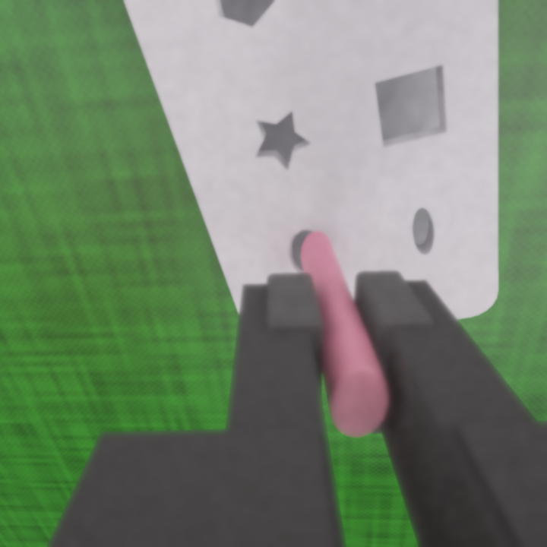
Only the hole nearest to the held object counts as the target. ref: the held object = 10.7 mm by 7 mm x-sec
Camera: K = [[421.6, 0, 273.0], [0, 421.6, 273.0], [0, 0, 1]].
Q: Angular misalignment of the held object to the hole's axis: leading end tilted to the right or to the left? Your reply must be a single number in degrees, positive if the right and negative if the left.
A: -5

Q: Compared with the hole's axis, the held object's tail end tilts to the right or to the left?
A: right

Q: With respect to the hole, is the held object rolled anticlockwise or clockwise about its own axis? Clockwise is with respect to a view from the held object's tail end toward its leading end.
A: clockwise

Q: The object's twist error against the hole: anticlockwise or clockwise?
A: The twist error is clockwise.

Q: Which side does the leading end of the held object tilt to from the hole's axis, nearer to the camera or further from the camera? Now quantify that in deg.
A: further, 5 degrees

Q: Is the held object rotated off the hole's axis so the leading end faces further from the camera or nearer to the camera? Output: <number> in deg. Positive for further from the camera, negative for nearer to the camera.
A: 5

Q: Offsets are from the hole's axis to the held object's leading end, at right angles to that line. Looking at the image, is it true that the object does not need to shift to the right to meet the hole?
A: Yes

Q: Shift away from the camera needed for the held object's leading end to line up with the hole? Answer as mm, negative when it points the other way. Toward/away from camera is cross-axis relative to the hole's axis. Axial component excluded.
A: 0.6

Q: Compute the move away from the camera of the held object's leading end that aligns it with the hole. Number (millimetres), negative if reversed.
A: 0.6
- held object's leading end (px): (316, 253)
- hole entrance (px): (308, 254)
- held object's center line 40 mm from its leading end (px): (348, 365)
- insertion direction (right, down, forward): [0.07, -0.51, 0.86]
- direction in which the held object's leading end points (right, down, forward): [-0.01, -0.42, 0.91]

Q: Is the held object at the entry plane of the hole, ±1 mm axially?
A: yes
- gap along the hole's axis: 0.7 mm
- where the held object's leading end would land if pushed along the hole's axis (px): (316, 252)
